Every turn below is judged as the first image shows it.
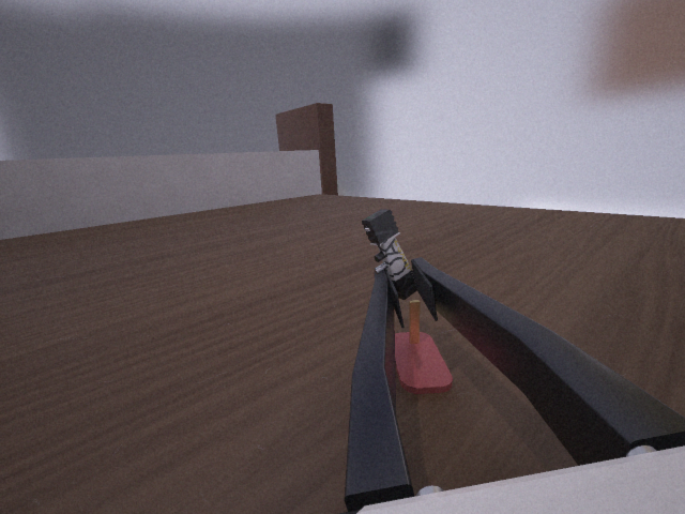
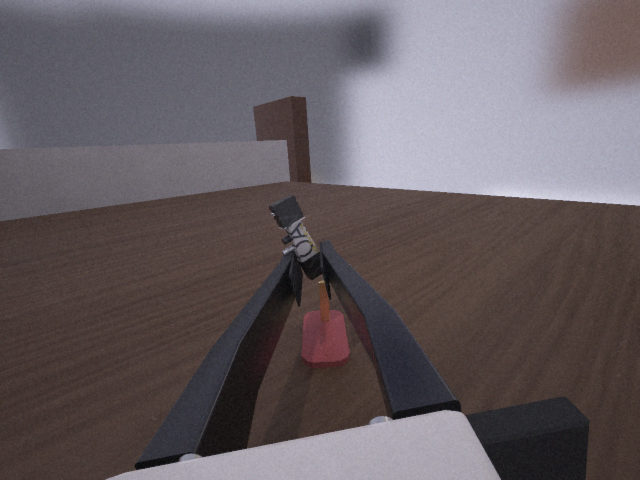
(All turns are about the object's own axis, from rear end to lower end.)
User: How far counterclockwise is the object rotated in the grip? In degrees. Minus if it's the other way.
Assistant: +27
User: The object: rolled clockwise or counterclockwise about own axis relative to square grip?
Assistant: counterclockwise
